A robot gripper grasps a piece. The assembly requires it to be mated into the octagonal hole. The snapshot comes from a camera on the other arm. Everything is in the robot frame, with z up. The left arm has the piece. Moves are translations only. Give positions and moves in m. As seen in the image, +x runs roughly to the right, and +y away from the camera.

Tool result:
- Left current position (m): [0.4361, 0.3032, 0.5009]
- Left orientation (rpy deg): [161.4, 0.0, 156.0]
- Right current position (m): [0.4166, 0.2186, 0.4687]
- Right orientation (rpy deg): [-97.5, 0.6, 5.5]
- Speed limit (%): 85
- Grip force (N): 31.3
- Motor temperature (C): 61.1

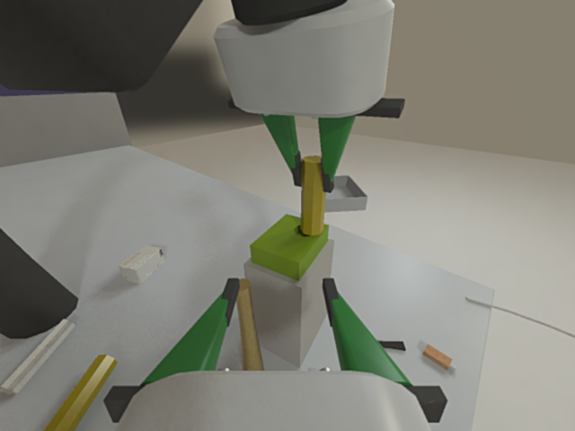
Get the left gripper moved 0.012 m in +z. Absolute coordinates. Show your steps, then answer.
Now at [0.4361, 0.3032, 0.5009]
Move by [0.0000, 0.0000, 0.0120]
x: 0.4361 + 0.0000 = 0.4361
y: 0.3032 + 0.0000 = 0.3032
z: 0.5009 + 0.0120 = 0.5129
So: [0.4361, 0.3032, 0.5129]
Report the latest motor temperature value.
61.1 C
